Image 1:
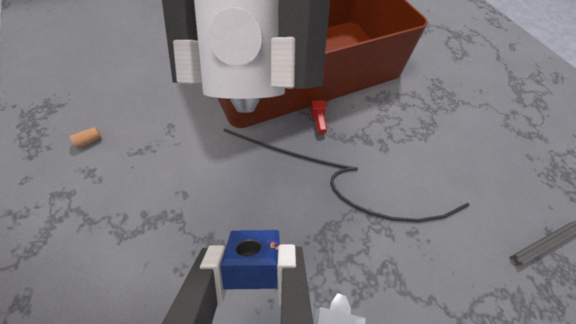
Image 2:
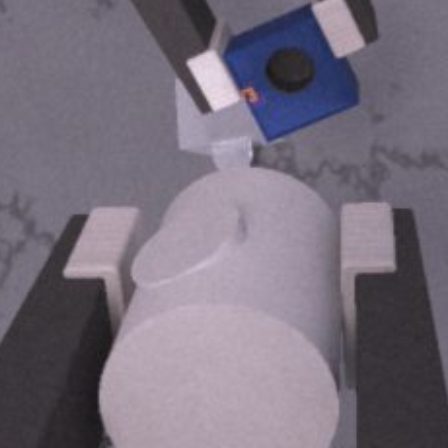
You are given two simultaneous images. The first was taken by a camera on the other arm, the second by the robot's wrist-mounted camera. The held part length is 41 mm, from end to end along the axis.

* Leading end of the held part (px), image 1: [245, 110]
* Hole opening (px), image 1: [248, 247]
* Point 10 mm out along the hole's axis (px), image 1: [247, 229]
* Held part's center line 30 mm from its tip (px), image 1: [241, 27]
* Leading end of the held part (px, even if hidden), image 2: [255, 226]
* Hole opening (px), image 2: [290, 71]
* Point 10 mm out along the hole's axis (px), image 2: [287, 87]
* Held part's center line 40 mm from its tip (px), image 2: [220, 400]
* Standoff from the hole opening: 64.8 mm
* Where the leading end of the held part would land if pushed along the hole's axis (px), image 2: [283, 83]
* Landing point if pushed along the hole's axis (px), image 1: [255, 244]

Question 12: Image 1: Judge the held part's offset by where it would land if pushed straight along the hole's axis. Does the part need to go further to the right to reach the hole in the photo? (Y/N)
N

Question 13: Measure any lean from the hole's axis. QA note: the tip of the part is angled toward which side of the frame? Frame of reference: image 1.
Left

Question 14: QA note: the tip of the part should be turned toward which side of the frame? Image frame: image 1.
Right

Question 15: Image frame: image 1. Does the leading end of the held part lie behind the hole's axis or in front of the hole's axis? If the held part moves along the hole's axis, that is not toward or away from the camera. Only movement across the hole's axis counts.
Behind

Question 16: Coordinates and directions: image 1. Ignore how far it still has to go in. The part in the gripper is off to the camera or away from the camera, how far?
Away from the camera, 1.6 mm.

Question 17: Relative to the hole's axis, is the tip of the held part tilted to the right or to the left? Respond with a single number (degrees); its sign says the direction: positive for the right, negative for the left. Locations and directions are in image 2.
+1
